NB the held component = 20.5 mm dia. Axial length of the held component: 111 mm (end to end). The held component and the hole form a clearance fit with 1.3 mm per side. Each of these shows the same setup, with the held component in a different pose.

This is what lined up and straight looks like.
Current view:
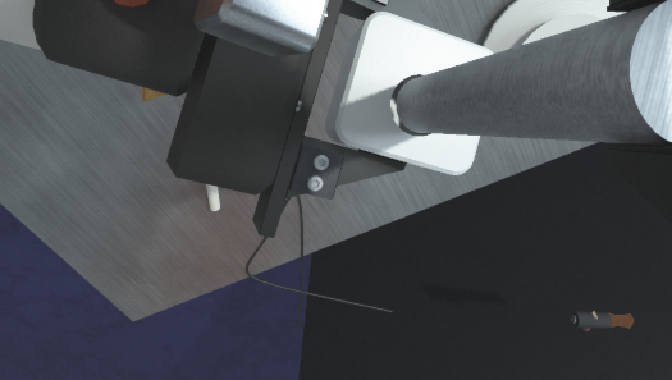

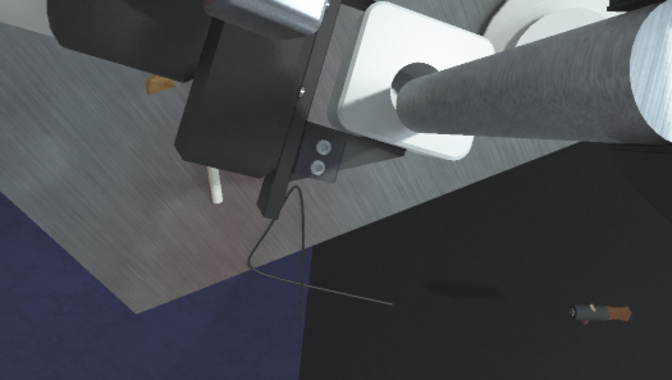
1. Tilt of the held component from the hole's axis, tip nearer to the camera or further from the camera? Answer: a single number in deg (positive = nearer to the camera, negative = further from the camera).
0
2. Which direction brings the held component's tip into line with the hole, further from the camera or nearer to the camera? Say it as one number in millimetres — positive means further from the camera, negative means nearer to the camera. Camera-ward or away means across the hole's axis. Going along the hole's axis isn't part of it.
2.4
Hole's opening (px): x=419, y=92
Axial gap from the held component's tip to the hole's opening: 8.1 mm

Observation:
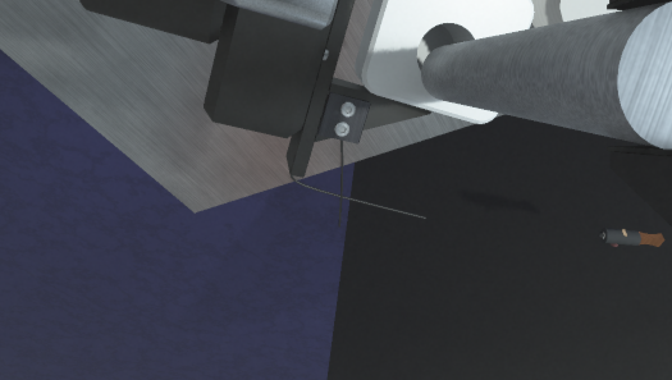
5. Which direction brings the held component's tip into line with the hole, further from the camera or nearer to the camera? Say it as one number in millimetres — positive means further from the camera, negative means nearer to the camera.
-2.3
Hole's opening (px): x=447, y=54
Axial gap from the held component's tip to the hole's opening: 1.3 mm

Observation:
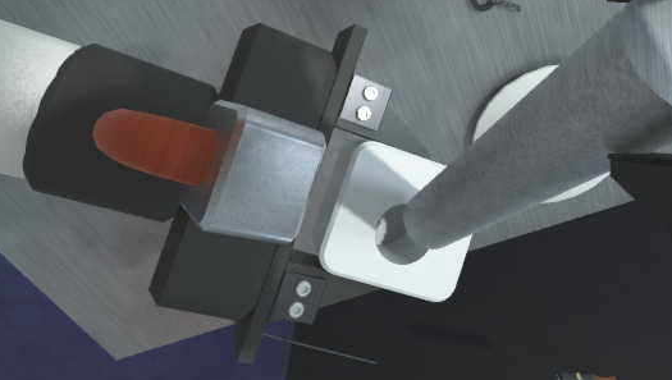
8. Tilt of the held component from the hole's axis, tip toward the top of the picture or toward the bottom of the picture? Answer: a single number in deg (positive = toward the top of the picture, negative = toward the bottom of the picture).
-23
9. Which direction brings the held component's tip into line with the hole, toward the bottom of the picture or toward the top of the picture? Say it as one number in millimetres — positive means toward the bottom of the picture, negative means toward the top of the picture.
7.8
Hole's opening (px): x=404, y=234
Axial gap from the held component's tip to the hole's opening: 13.1 mm

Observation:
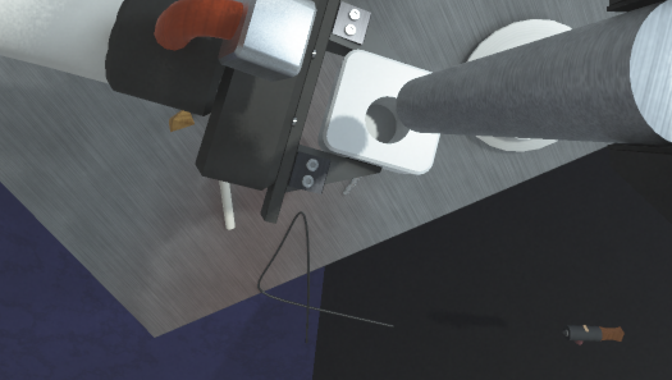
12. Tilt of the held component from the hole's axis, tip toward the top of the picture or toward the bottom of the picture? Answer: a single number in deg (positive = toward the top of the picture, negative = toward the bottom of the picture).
5
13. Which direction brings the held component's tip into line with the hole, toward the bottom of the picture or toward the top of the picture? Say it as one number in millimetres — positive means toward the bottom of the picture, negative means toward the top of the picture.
0.0
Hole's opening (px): x=388, y=119
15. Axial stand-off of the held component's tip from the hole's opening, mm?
Can't tell exactly from nearly end-on: roughly 40 to 64 mm. A side view would help.

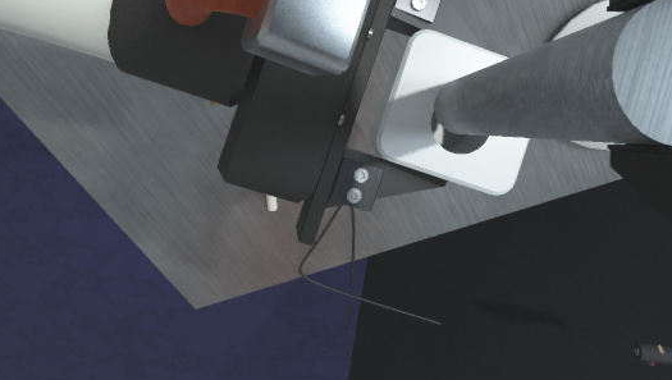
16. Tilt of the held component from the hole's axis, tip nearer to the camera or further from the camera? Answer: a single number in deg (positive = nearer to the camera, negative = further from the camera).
0
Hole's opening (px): x=461, y=123
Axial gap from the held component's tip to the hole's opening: 0.2 mm

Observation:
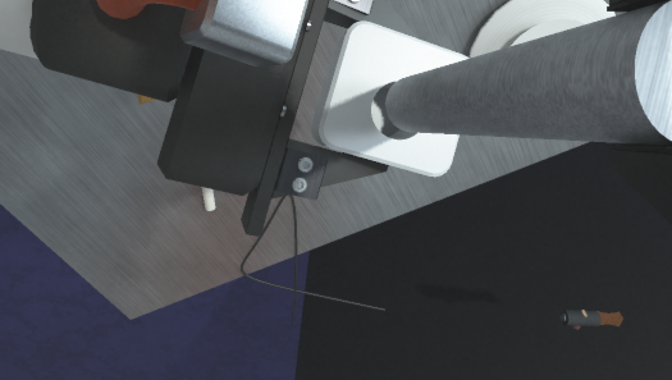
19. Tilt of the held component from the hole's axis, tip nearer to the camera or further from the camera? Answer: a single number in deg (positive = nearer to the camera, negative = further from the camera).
2
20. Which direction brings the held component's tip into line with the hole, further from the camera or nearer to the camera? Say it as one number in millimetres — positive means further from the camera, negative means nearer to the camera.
-1.2
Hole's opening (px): x=400, y=110
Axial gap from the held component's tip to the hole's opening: 12.7 mm

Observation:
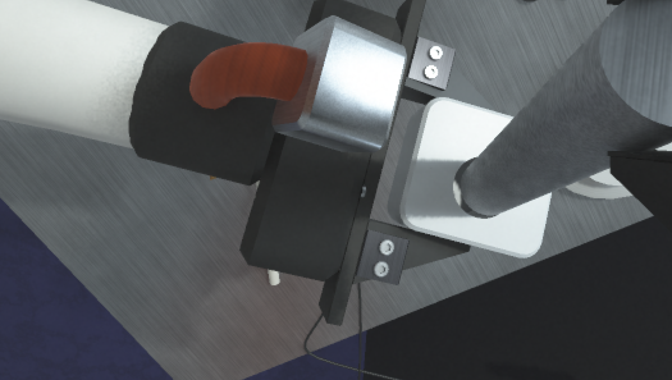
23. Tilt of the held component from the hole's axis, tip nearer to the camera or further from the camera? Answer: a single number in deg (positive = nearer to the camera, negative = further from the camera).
-7
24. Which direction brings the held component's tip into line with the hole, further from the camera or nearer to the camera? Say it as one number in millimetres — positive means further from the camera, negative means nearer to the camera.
-0.4
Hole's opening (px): x=483, y=187
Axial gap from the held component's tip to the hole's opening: 3.9 mm
